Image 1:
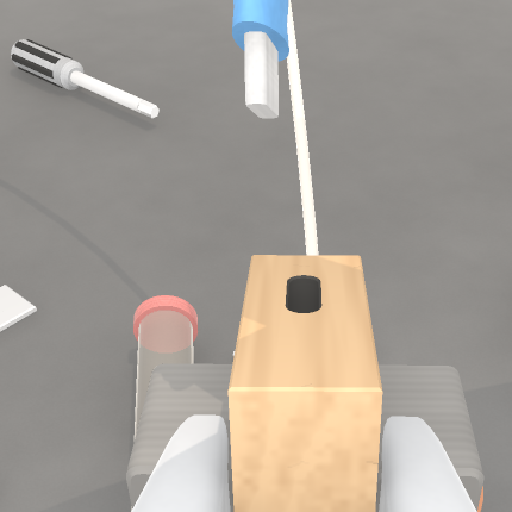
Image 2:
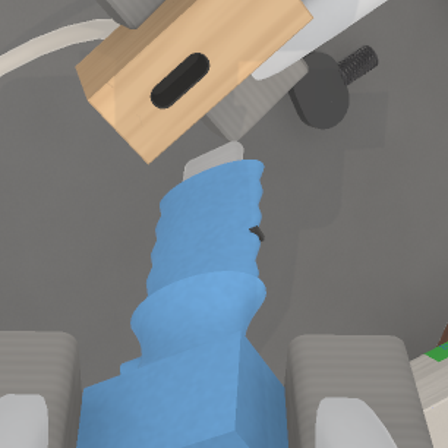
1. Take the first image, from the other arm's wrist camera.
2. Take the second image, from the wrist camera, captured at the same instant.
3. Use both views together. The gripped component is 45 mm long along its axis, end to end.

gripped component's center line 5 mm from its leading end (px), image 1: (261, 51)
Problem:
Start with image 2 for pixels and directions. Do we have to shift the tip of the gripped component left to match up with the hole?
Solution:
yes
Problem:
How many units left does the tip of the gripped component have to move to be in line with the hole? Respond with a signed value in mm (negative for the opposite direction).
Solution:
+0.7
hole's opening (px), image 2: (180, 81)
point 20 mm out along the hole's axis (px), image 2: (215, 133)
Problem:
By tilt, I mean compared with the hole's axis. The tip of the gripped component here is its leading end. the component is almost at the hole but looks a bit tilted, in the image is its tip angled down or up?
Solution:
its tip is angled up.
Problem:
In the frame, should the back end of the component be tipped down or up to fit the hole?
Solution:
up
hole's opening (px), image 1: (303, 293)
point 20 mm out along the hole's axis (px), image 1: (304, 67)
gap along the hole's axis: 16.1 mm
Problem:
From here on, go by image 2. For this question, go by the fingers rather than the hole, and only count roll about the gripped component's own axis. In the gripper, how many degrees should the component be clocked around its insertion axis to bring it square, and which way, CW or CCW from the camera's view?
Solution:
32.1° CW
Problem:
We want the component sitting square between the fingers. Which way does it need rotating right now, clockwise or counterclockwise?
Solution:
It needs rotating clockwise, by 32.1°.
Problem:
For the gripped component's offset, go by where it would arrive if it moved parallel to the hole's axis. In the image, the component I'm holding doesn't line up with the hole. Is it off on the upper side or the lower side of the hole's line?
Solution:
lower
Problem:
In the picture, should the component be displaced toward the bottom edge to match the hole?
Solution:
No
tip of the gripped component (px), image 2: (214, 157)
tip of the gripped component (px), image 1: (262, 111)
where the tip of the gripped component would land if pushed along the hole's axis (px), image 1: (266, 284)
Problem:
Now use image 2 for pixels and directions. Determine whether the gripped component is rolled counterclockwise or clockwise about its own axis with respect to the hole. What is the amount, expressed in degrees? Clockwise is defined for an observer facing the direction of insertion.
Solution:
clockwise, 7.7 degrees
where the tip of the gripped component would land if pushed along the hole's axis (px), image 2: (185, 113)
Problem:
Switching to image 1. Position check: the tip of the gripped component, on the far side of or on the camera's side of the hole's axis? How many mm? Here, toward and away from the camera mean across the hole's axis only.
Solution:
far side, 2.2 mm
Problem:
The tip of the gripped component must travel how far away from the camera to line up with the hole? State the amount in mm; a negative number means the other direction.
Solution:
-2.2
